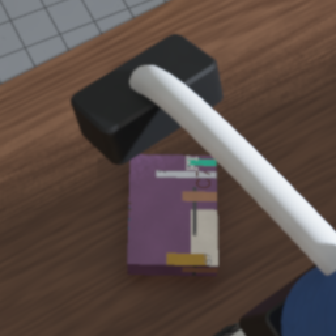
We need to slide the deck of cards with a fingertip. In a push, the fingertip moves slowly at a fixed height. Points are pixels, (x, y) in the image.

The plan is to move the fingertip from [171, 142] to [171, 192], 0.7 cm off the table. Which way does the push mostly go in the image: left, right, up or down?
down

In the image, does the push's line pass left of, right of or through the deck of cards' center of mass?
Through it

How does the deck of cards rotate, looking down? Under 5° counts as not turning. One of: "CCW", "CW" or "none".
none
